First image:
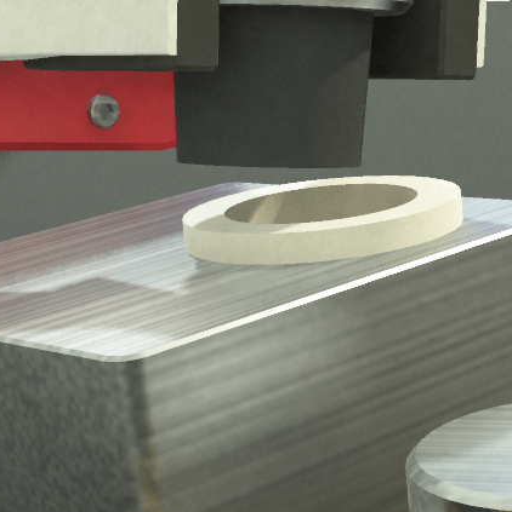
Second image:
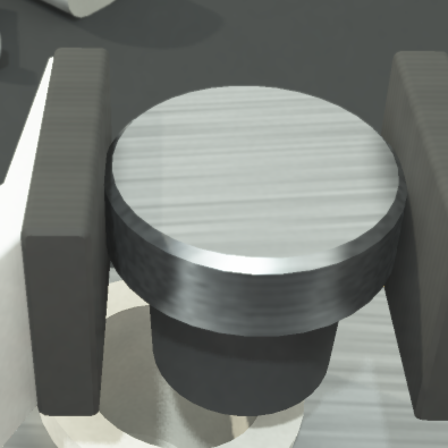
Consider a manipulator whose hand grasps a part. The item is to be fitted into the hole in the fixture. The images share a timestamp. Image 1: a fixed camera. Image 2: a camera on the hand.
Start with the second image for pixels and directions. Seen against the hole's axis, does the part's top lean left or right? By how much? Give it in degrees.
10° left
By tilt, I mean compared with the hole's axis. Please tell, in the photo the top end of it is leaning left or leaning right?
left
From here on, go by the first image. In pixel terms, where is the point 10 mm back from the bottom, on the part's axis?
[270, 74]
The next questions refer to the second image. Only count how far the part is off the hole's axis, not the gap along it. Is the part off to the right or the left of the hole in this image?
The right
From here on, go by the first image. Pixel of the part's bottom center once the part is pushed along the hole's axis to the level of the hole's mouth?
[274, 214]
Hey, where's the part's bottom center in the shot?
[268, 163]
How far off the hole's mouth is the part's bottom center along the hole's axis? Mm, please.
5.9 mm
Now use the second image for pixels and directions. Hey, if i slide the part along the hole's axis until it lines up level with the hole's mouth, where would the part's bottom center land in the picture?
[229, 379]
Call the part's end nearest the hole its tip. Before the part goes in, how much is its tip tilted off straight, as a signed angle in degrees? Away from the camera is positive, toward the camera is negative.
+3°
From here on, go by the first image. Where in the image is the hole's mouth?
[320, 202]
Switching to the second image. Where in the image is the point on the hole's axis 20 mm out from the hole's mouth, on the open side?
[207, 249]
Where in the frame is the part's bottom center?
[240, 345]
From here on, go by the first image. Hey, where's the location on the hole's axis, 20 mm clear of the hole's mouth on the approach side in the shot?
[303, 30]
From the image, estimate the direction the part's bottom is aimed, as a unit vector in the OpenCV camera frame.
[-0.02, 0.98, 0.19]
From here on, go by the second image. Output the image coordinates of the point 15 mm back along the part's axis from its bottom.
[247, 250]
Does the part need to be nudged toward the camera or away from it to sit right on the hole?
Toward it
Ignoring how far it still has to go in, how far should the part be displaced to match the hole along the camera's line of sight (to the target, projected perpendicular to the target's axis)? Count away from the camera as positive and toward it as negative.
-1.8 mm
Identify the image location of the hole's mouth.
[173, 372]
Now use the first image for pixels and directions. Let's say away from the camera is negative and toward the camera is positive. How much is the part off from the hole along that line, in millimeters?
+4.4 mm
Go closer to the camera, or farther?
Farther.
